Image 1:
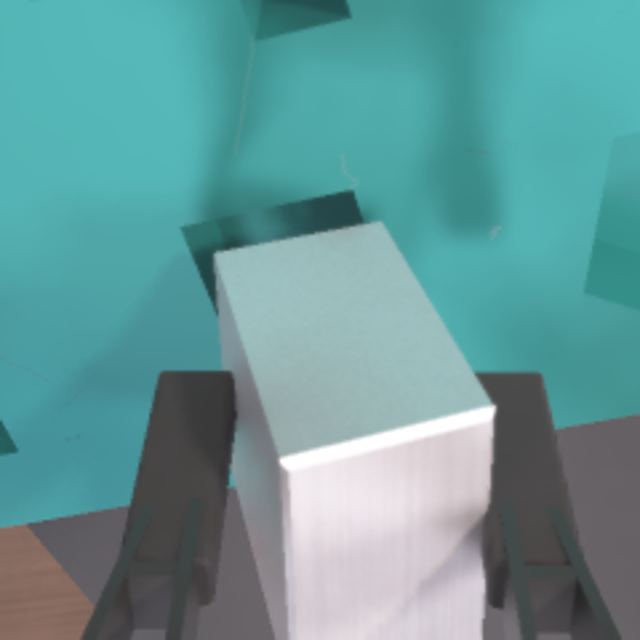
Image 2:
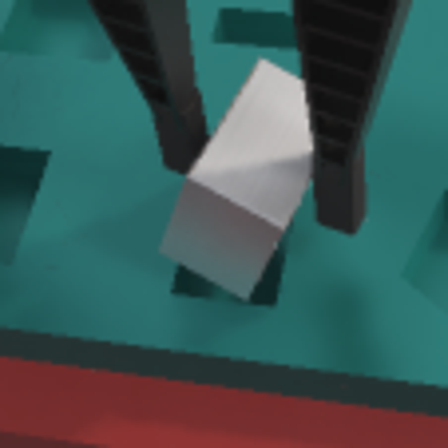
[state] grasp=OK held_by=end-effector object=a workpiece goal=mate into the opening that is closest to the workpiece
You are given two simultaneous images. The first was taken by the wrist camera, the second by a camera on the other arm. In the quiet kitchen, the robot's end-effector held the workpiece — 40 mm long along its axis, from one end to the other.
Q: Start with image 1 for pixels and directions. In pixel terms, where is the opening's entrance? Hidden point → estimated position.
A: (303, 310)

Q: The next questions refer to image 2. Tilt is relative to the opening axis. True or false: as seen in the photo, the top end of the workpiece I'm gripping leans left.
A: False

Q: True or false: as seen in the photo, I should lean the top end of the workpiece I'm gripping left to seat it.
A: True

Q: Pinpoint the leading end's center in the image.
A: (236, 217)

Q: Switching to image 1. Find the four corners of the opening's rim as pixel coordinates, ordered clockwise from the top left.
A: (179, 226), (353, 189), (417, 387), (260, 417)

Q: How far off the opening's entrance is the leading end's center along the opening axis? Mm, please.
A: 6.5 mm

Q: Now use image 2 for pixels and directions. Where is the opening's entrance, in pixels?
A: (238, 230)

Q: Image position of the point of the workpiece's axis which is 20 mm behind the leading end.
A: (253, 180)

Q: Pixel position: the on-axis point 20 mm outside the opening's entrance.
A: (231, 188)

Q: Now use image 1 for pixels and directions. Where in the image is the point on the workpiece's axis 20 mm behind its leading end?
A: (341, 439)

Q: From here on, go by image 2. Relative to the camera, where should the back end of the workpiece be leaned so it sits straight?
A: Away from the camera

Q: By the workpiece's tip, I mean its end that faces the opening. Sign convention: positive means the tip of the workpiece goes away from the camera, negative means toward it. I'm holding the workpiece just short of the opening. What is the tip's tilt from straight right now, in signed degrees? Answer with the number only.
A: 7

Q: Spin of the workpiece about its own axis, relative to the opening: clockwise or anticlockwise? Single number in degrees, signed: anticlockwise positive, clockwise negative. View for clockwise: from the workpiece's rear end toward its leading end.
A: -15

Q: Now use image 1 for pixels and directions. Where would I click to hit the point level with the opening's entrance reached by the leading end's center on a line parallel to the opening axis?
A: (303, 311)

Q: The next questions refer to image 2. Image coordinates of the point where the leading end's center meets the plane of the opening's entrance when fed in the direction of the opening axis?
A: (238, 231)

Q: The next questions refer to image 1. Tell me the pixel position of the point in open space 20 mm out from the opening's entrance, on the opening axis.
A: (297, 412)

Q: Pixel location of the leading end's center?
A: (302, 341)

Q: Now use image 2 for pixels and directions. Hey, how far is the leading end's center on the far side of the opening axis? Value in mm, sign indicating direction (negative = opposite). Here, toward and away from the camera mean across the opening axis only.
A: -0.2

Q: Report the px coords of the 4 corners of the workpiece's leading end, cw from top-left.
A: (228, 143), (305, 185), (244, 298), (162, 251)
